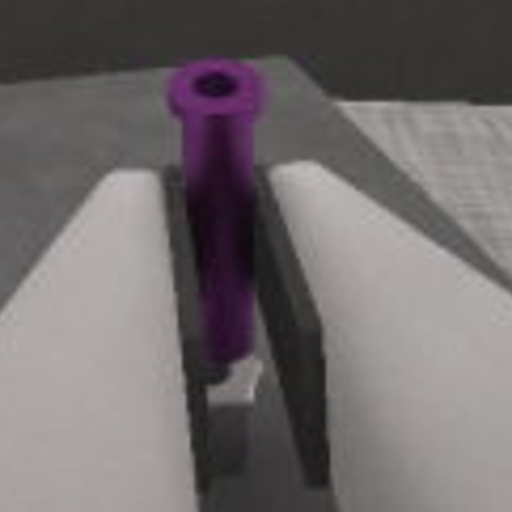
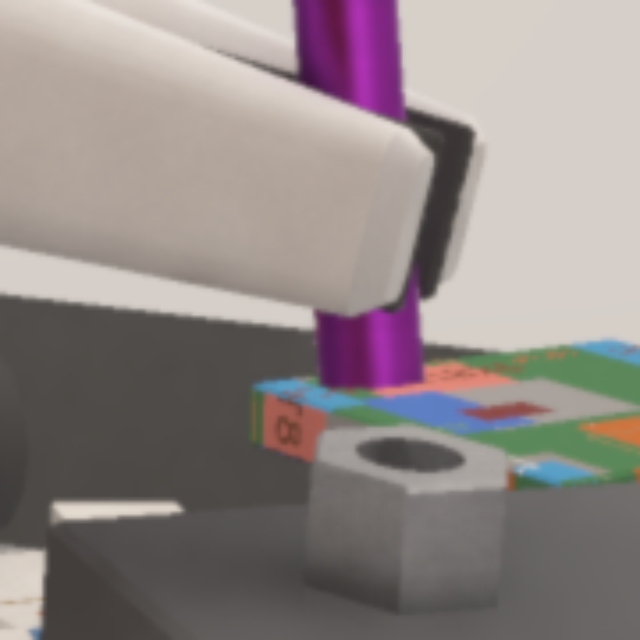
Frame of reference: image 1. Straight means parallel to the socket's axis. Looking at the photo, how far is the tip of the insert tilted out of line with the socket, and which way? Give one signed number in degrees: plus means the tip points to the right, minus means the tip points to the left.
6°
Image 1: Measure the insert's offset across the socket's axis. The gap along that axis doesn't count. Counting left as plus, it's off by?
-2 mm
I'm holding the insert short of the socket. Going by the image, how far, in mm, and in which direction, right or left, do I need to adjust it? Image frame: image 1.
2 mm, left
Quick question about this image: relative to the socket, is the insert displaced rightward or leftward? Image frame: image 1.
It's displaced rightward.
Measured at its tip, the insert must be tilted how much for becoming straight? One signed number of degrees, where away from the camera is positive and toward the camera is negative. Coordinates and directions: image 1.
-11°
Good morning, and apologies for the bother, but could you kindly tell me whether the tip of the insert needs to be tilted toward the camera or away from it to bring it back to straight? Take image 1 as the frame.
Toward
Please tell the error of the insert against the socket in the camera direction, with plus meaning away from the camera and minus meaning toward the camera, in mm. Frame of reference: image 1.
-2 mm
